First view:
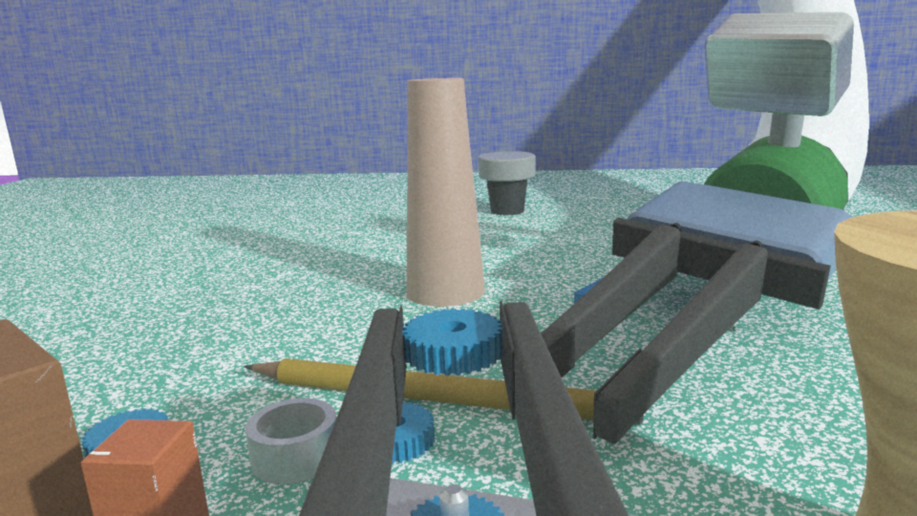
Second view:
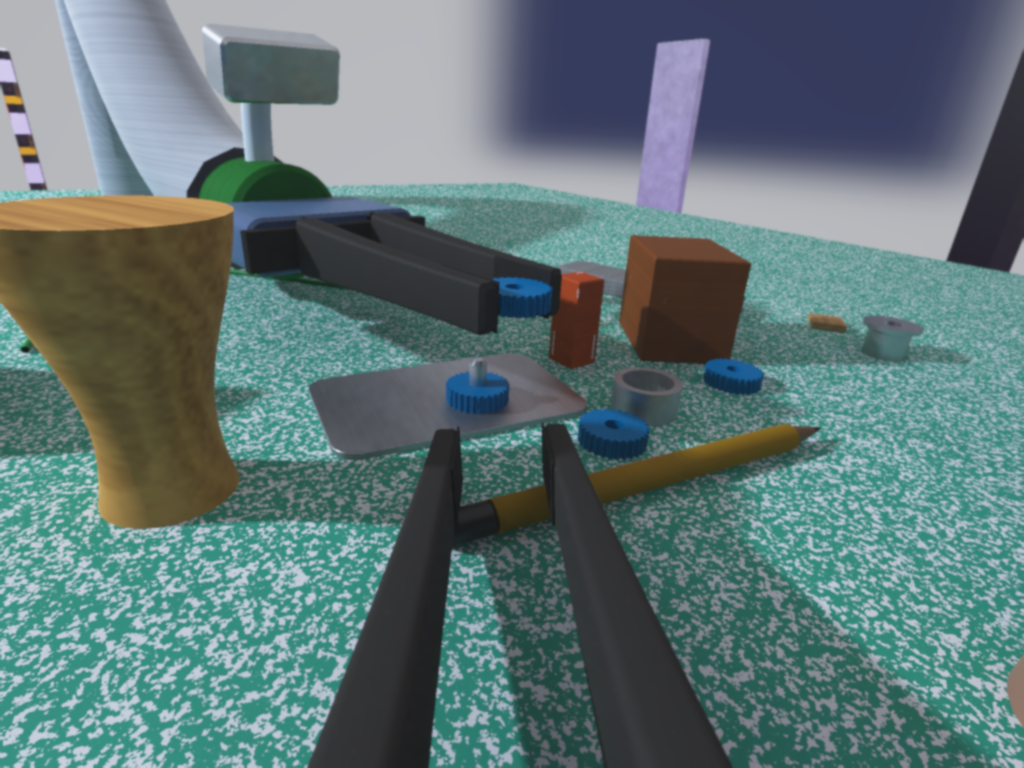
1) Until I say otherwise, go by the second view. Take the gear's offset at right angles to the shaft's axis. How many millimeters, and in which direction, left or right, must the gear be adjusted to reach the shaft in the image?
12 mm, left

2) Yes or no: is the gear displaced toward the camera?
Yes
